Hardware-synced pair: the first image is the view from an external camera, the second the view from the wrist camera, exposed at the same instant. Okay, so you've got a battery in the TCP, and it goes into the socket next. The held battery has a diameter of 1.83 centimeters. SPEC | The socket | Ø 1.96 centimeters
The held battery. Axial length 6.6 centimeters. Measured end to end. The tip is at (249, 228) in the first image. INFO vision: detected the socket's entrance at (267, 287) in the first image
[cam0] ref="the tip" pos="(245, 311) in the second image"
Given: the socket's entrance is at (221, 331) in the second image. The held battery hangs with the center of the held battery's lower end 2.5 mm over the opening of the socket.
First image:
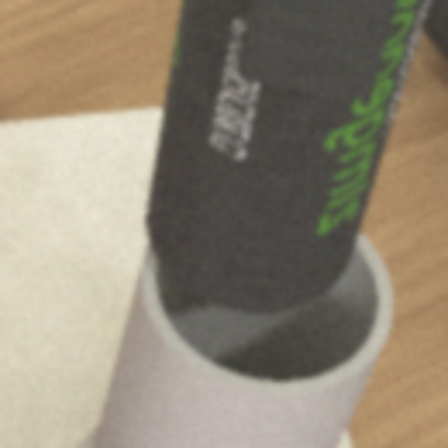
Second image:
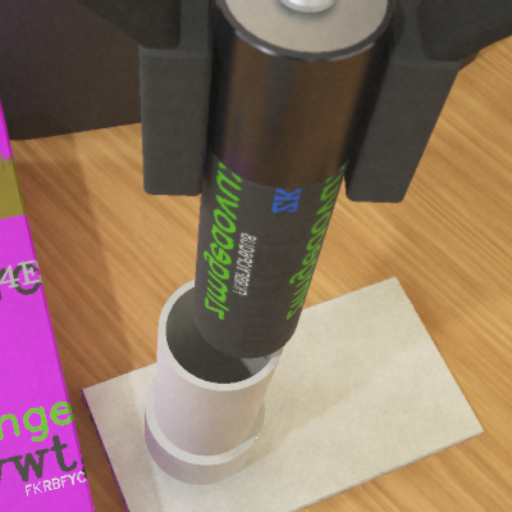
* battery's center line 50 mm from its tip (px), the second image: (285, 100)

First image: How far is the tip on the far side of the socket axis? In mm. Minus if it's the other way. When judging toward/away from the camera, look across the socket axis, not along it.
3.6

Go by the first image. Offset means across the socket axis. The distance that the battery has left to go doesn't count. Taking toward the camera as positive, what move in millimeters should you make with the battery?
3.6 mm
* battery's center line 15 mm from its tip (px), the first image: (275, 120)

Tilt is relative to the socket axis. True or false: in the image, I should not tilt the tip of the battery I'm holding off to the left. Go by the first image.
False

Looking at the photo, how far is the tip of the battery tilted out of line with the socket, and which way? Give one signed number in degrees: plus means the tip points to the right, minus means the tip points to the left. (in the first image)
3°
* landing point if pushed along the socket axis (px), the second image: (244, 318)
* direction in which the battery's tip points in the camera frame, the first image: [-0.03, 0.53, 0.85]
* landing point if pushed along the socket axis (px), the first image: (244, 245)
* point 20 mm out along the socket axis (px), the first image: (317, 142)

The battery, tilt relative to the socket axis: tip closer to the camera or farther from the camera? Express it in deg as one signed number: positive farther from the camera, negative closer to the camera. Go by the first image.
2

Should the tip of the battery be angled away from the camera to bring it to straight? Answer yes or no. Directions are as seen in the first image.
no

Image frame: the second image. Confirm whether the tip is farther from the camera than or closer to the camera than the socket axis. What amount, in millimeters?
farther, 3.4 mm

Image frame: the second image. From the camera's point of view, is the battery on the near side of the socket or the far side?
The far side.
